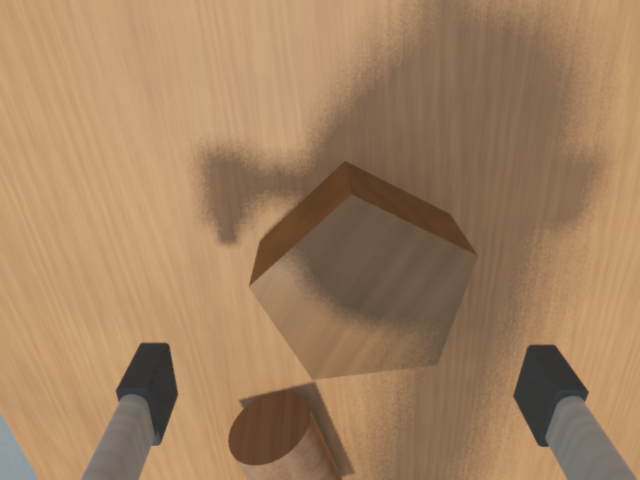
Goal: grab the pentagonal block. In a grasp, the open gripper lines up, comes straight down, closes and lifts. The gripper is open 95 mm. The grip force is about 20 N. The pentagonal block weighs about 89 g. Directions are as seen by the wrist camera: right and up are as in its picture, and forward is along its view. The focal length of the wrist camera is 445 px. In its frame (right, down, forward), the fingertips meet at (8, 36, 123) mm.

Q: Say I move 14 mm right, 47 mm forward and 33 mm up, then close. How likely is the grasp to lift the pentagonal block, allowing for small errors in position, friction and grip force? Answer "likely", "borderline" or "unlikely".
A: borderline
